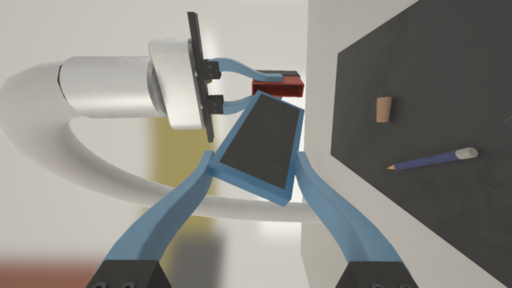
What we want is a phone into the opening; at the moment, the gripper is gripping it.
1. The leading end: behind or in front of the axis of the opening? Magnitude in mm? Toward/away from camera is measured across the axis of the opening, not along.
8.9 mm behind

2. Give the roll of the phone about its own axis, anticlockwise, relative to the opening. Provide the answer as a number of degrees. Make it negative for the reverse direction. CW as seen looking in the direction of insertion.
-18

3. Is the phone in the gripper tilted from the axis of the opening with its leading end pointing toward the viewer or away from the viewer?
Toward

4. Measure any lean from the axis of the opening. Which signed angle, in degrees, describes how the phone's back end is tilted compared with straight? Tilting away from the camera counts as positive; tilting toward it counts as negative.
+4°

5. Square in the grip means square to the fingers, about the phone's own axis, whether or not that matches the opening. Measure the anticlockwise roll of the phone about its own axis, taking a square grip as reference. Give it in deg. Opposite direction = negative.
-16
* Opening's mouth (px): (277, 90)
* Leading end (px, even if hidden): (279, 103)
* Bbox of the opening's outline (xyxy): [252, 83, 303, 96]
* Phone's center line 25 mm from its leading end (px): (274, 115)
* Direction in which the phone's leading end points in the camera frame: [0.28, -0.62, 0.73]
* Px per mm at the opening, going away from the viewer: 0.9
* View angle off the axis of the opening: 16°

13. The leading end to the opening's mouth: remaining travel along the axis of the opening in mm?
Hard to tell at this size: about 0 to 20 mm. A closer look would settle it.
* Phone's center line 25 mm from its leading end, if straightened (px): (281, 112)
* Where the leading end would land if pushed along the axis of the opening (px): (278, 98)
